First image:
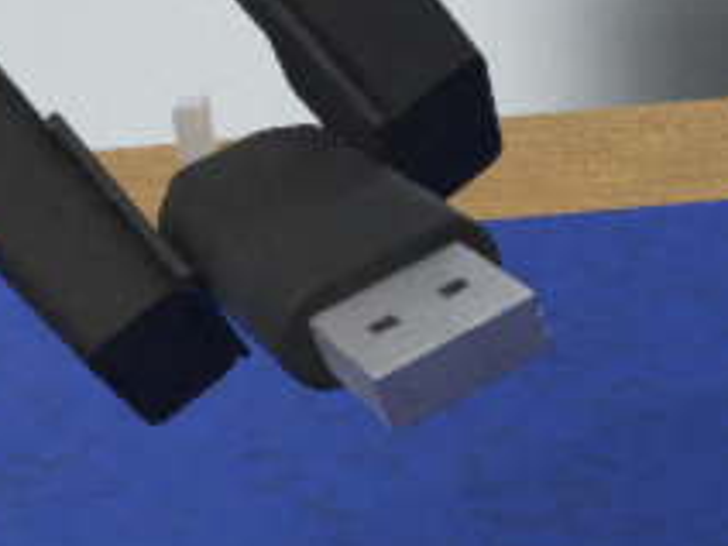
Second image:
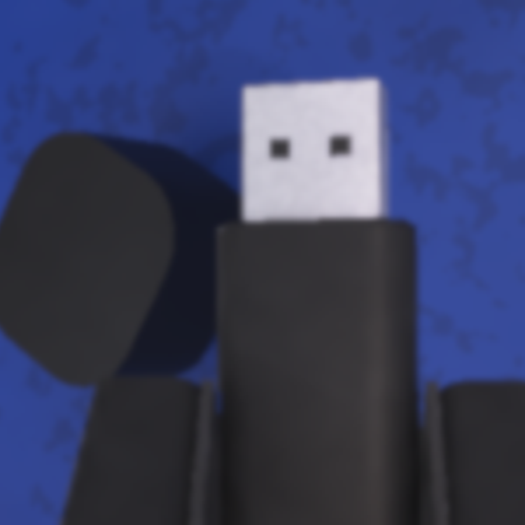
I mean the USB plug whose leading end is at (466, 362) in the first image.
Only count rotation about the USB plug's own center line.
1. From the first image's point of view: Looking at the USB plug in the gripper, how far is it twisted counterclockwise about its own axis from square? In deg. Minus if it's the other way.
-12
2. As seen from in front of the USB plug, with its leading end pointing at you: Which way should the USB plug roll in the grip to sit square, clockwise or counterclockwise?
Counterclockwise
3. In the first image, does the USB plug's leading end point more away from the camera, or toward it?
Toward
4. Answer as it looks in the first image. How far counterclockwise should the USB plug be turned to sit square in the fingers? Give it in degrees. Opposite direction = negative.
12
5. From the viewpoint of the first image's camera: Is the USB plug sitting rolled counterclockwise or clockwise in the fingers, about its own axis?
Clockwise
